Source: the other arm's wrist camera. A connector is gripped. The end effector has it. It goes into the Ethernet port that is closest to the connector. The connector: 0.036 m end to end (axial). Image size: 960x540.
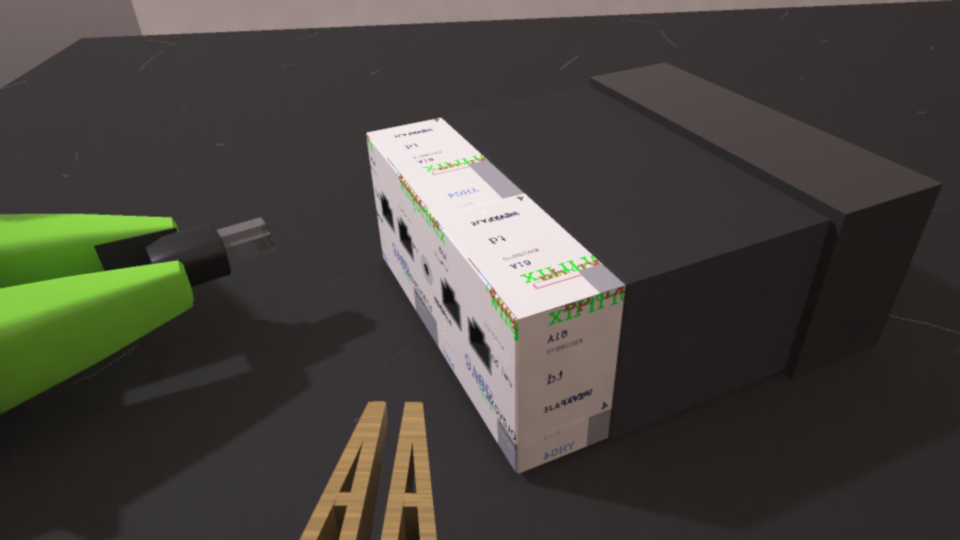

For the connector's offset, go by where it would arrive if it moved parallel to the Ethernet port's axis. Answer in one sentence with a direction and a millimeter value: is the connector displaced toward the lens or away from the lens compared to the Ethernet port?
It is displaced 3.4 mm away from the lens.

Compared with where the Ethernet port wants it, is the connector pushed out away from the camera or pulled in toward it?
Pushed out

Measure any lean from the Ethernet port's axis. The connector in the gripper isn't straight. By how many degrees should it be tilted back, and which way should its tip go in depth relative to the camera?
8.1°, tip toward the camera

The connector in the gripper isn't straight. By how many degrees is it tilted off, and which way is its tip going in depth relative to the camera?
8.1°, tip away from the camera

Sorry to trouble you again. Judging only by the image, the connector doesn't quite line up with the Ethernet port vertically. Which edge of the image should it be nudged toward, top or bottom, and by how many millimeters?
Bottom, 2.4 mm

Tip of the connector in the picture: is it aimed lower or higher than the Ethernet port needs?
higher
